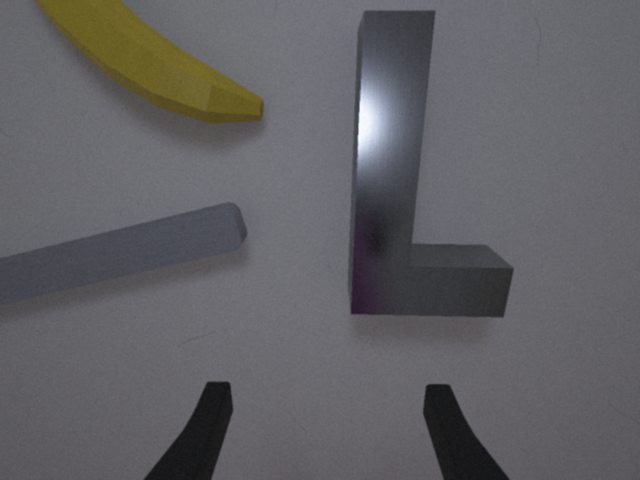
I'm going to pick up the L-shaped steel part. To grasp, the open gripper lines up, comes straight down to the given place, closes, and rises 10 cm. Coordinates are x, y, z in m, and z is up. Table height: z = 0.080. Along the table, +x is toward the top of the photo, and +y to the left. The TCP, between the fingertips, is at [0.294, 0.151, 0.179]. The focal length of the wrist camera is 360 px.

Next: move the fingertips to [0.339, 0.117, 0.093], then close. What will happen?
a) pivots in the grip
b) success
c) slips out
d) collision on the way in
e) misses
b

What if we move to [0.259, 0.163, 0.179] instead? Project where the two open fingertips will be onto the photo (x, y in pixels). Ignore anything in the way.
[209, 473] and [382, 476]

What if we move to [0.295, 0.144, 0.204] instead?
[234, 467] and [475, 471]

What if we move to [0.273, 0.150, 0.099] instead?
[273, 319] and [385, 320]

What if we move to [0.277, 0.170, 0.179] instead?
[182, 436] and [363, 439]

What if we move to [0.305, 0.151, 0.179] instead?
[229, 370] and [427, 372]

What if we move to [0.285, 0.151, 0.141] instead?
[256, 347] and [399, 348]
